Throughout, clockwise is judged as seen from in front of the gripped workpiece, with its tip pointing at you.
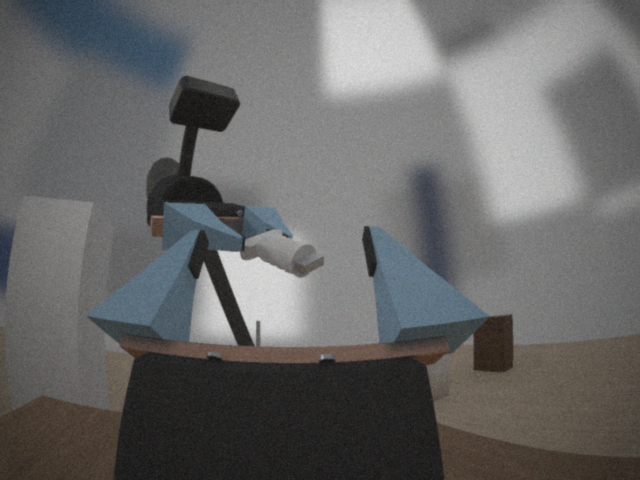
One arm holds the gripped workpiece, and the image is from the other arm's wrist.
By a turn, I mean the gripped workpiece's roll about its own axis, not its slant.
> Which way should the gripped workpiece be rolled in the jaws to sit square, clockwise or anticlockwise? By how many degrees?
16° clockwise
